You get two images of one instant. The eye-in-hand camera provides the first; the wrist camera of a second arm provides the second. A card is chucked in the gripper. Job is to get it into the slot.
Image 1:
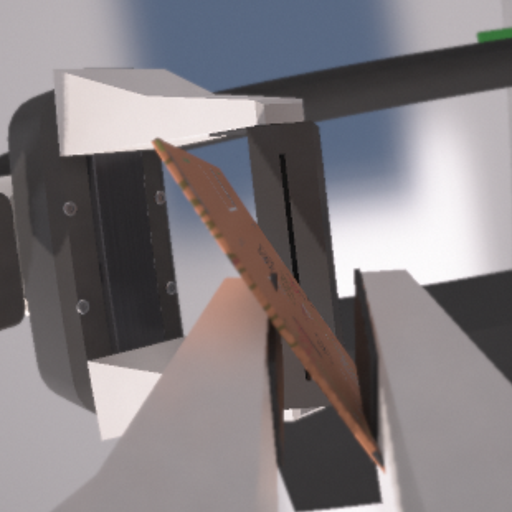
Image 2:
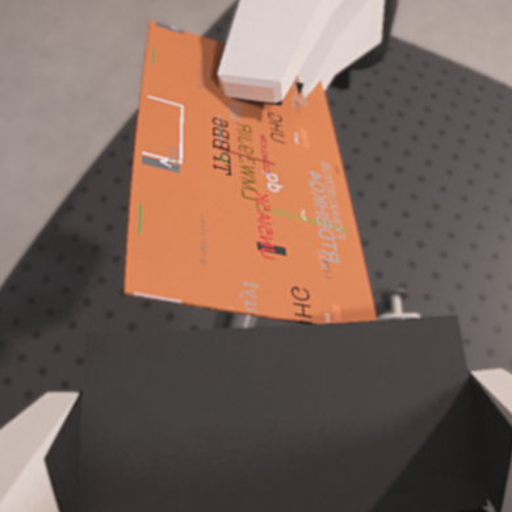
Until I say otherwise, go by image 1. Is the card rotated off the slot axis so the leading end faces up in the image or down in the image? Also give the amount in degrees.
down, 3.3°
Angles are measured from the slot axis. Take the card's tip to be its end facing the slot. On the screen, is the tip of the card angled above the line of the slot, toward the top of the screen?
No
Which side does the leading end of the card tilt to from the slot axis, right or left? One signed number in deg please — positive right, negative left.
-6.3
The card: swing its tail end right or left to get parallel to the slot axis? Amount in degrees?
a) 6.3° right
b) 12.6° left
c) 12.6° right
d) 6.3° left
d
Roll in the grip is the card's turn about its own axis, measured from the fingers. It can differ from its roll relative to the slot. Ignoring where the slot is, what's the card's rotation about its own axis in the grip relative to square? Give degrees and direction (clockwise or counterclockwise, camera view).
31.4° counterclockwise
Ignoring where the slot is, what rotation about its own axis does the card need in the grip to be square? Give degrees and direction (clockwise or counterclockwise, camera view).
31.4° clockwise
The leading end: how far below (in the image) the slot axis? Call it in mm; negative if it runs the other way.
-1.2
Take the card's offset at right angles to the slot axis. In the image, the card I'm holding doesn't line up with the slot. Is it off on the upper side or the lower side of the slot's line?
upper
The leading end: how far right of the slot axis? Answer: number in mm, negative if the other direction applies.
-2.0
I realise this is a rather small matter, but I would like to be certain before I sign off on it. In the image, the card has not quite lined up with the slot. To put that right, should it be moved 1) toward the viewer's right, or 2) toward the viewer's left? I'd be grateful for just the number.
1
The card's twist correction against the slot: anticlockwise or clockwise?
The twist correction is clockwise.
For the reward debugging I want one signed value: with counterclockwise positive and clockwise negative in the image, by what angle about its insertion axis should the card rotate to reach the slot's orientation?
-27.7°
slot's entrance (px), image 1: [295, 270]
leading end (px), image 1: [284, 267]
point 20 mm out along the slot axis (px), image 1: [287, 285]
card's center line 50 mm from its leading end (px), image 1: [288, 299]
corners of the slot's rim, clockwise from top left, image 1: [279, 158], [285, 157], [311, 376], [305, 377]
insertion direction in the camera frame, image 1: [0.04, 0.05, 1.00]
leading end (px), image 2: [264, 317]
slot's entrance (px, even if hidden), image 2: [272, 340]
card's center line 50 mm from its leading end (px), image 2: [246, 134]
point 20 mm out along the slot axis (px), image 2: [267, 247]
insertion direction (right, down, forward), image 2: [0.07, 0.89, -0.46]
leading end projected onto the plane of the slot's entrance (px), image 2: [265, 337]
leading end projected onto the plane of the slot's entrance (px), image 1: [286, 265]
